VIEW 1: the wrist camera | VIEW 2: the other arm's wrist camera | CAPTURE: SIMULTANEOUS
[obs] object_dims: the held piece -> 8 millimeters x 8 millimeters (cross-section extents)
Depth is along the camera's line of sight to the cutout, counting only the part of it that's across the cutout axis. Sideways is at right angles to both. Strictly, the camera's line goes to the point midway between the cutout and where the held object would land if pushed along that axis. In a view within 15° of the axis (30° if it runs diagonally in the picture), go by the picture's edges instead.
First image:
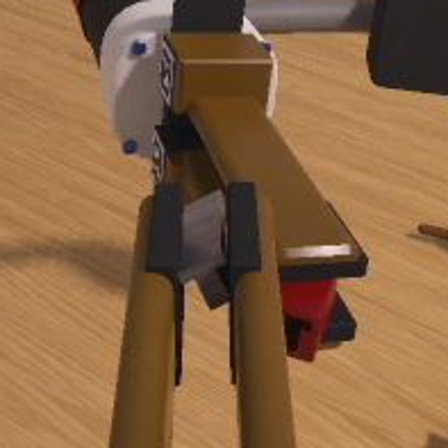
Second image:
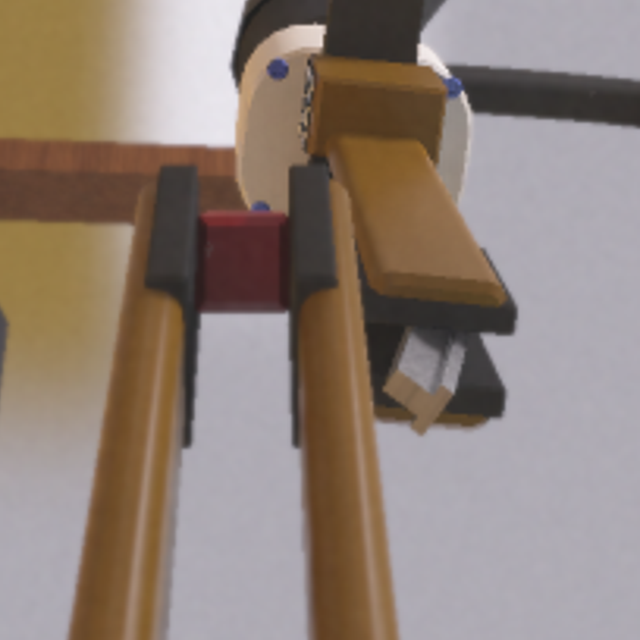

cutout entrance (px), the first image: (289, 333)
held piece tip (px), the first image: (210, 215)
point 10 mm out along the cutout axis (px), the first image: (277, 364)
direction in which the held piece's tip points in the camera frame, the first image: [-0.01, -0.06, 1.00]
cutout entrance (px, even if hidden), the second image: (245, 254)
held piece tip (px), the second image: (413, 397)
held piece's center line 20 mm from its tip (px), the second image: (432, 340)
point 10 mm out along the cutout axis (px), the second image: (246, 251)
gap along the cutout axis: 1.8 mm
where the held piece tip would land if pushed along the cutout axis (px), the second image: (415, 399)
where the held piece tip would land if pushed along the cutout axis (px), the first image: (213, 211)
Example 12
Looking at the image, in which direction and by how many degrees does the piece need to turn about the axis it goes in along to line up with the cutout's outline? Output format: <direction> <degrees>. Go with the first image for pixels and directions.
clockwise 35
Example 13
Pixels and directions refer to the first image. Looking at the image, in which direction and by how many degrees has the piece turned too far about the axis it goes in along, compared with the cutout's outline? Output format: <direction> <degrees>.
counterclockwise 35
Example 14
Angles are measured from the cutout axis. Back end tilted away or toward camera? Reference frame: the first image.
toward
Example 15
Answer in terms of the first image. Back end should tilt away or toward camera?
away
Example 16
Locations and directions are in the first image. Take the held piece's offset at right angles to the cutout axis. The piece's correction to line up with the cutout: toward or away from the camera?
Away
